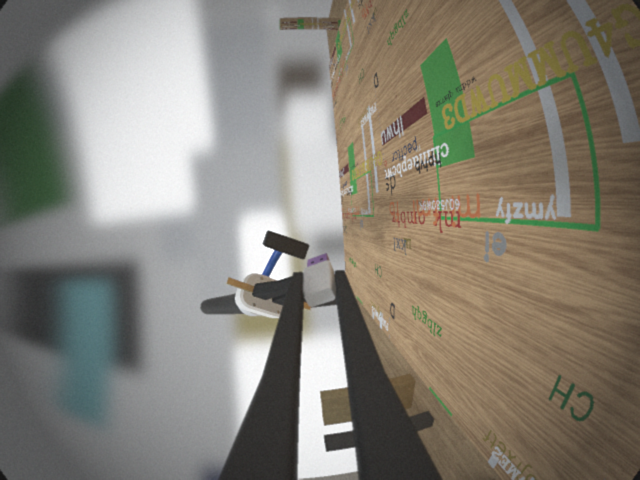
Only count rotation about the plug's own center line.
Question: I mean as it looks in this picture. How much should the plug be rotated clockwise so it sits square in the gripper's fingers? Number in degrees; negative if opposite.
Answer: 20
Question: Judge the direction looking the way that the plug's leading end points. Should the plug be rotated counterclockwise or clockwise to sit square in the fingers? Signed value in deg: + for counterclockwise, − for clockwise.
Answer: -20
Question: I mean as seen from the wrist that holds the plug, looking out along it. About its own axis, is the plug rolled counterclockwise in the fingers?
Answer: yes
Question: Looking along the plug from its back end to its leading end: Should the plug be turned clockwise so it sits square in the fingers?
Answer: yes
